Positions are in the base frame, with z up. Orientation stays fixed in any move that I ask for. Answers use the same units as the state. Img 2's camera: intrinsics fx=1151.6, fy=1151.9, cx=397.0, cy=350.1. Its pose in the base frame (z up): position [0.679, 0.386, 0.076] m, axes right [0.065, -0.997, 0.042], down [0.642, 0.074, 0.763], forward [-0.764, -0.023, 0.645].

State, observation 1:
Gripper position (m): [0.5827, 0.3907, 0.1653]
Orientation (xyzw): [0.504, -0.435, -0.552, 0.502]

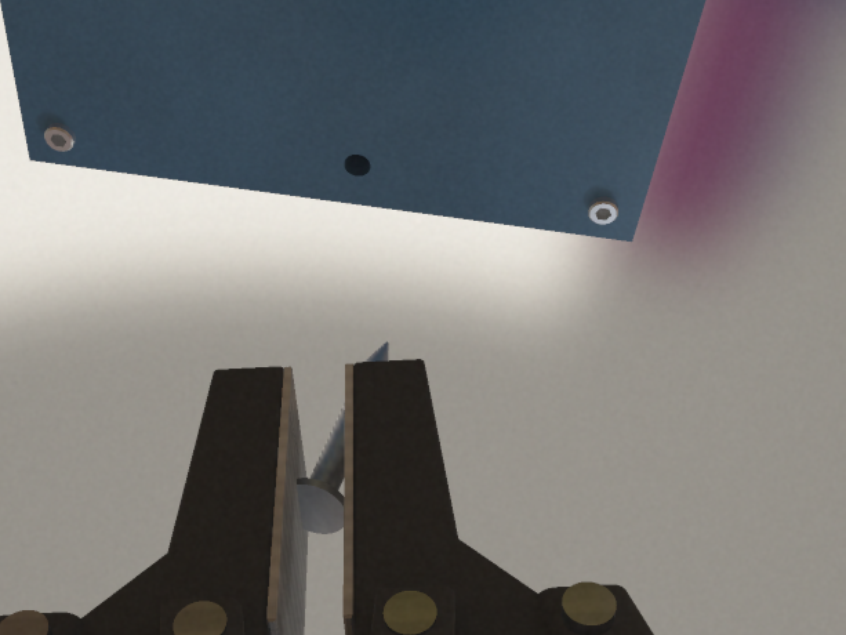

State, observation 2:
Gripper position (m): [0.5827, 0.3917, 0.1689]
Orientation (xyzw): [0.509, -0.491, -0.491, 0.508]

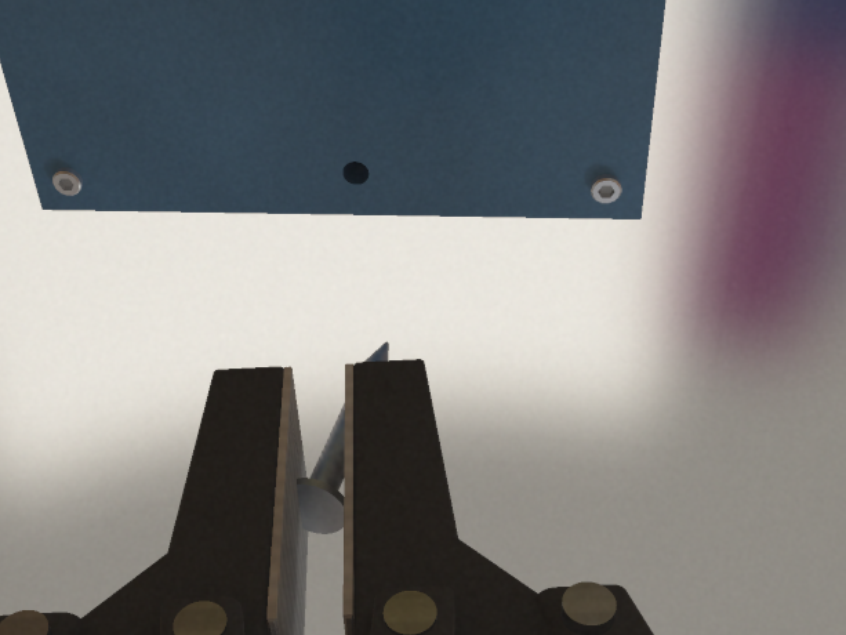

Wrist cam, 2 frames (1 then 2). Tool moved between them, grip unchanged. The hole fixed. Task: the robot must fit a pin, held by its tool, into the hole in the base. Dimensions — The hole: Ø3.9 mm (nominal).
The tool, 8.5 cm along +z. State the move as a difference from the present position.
[0.0000, 0.0000, 0.0850]
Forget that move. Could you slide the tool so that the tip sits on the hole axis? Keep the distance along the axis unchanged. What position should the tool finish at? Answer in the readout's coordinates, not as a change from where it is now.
[0.5816, 0.3989, 0.1625]
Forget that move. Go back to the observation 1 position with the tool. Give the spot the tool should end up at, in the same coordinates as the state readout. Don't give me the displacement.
[0.5827, 0.3907, 0.1653]
